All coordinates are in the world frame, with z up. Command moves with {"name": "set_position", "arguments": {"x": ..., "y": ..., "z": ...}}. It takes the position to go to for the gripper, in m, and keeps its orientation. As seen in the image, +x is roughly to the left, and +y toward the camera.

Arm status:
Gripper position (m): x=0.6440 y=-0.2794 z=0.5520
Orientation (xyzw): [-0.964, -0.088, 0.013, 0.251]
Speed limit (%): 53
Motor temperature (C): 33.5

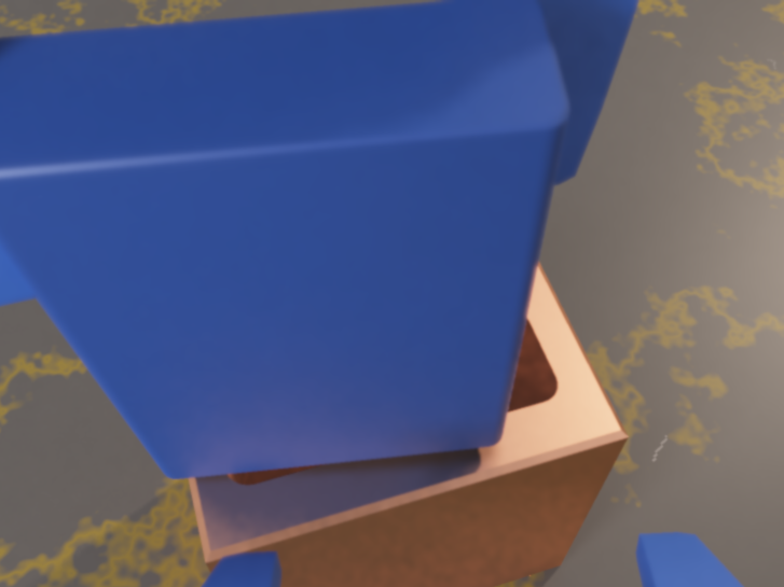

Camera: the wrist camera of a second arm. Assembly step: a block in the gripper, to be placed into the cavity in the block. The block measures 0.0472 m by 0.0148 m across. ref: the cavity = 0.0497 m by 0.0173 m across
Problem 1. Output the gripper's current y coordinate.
-0.2794 m
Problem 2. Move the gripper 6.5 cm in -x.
{"name": "set_position", "arguments": {"x": 0.5790, "y": -0.2794, "z": 0.5520}}
